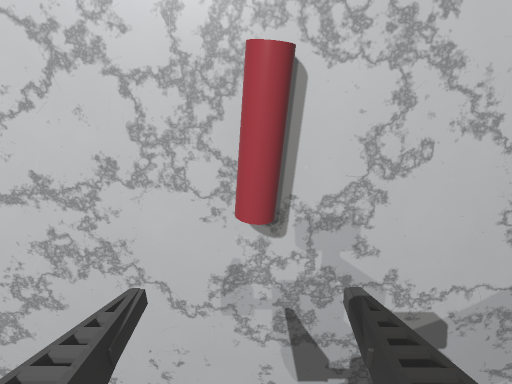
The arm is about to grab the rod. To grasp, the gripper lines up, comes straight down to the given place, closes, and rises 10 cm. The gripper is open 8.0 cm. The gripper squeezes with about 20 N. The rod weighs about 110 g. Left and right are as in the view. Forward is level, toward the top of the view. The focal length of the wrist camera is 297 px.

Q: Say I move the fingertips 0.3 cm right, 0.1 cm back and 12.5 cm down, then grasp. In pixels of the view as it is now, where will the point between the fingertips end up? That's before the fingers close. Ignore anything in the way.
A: (257, 189)

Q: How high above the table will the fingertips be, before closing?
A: 1.9 cm

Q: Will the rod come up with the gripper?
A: Yes.
